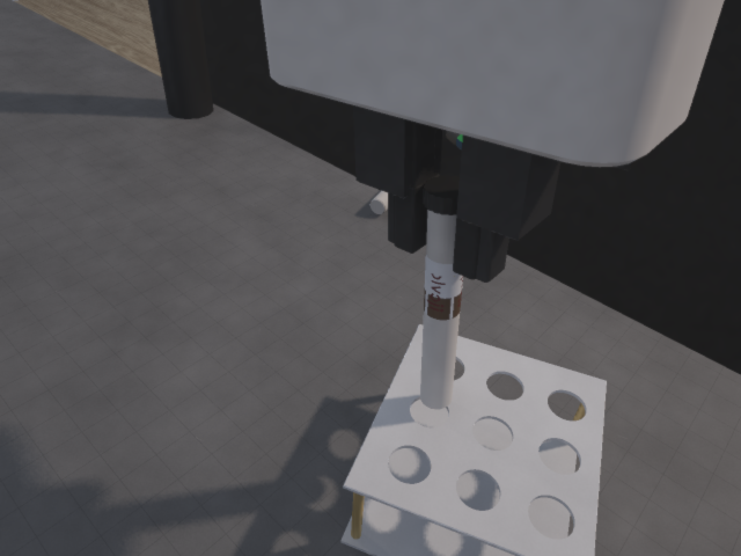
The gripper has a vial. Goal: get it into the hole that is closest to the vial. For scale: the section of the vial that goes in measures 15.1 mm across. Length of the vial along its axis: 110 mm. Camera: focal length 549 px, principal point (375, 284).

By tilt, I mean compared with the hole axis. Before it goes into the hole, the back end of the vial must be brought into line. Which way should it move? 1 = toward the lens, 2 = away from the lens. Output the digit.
1
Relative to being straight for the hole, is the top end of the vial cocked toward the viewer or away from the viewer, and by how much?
Away from the viewer, 3°
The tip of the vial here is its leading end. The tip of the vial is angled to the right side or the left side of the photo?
It is angled to the right side.
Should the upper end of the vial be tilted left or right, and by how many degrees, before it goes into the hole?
Right, 5 degrees
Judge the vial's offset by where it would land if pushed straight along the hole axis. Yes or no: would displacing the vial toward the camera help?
Yes
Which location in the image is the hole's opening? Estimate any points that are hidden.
(429, 411)
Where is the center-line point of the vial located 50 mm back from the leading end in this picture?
(441, 317)
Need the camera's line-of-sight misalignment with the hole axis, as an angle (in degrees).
38°
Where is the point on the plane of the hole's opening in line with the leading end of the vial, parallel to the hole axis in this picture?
(434, 405)
